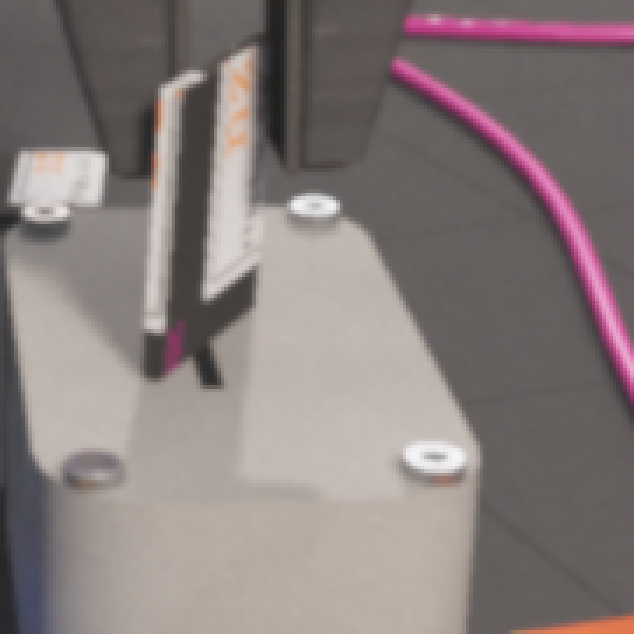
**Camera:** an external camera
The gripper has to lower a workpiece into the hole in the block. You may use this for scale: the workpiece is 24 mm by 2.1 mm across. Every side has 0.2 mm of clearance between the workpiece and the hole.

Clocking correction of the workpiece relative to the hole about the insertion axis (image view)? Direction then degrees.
CCW 31.8 deg
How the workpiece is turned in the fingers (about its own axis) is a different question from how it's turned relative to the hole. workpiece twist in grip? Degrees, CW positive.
+31.9°
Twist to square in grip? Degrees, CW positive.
-31.9°
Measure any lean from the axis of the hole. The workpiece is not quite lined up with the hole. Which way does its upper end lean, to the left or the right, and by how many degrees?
To the right, 2.2°
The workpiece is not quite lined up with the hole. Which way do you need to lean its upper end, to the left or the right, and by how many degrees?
To the left, 2.2°
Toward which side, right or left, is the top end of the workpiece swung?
right
